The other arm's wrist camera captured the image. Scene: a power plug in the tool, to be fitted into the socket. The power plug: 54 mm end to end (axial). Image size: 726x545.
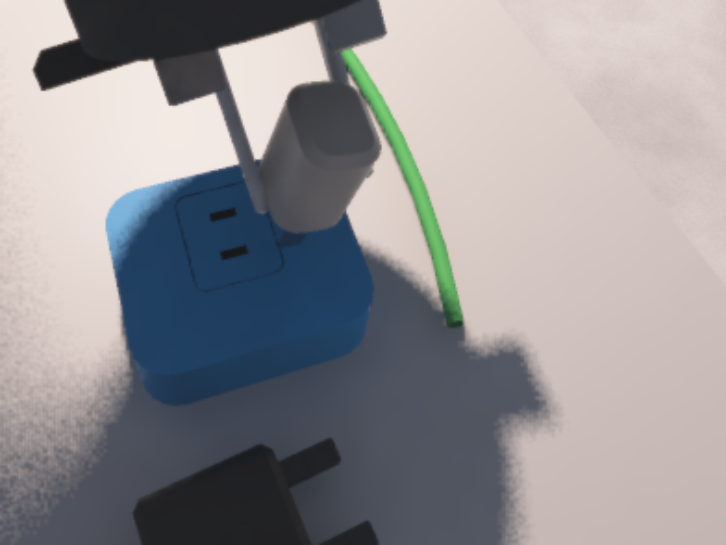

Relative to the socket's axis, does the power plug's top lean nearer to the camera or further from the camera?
nearer
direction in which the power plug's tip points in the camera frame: [-0.28, 0.54, 0.79]
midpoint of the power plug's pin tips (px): (282, 224)
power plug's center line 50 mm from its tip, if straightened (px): (283, 118)
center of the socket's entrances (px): (228, 233)

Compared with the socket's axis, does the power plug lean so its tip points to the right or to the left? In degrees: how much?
left, 13 degrees
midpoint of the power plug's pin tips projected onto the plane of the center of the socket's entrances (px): (282, 232)

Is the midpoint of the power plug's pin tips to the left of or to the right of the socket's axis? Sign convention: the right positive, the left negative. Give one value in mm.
15.3

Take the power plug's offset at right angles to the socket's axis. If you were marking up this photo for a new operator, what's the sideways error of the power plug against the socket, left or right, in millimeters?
Right, 15.3 mm
